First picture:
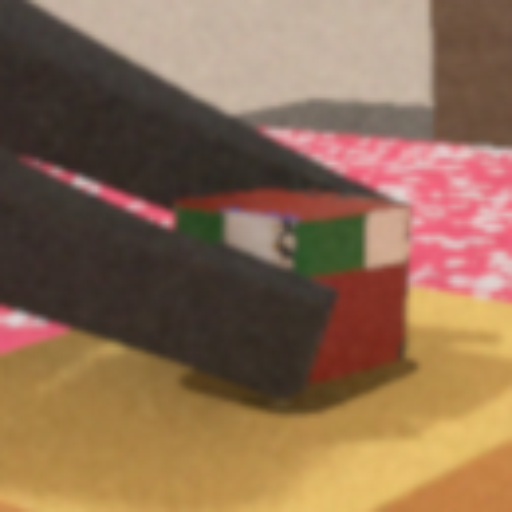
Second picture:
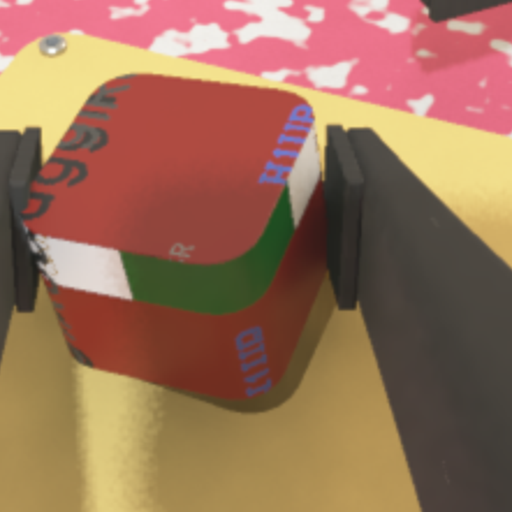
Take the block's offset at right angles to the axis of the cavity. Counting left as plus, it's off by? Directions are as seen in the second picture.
1.6 mm
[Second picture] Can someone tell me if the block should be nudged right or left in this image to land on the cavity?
It should be nudged right.
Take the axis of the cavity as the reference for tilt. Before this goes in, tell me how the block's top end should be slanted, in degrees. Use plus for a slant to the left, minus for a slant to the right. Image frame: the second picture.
-6°
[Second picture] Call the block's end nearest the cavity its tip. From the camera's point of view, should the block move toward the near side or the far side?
Toward the far side.
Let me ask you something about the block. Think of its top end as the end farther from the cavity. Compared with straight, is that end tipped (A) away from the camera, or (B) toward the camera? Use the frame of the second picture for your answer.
A
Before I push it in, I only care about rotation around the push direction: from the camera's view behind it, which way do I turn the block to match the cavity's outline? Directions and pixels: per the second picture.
Clockwise
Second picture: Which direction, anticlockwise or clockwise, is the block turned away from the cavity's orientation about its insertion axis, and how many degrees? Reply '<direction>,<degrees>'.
anticlockwise,2
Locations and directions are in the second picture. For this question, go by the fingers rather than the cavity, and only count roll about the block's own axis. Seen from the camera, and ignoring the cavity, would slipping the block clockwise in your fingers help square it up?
No
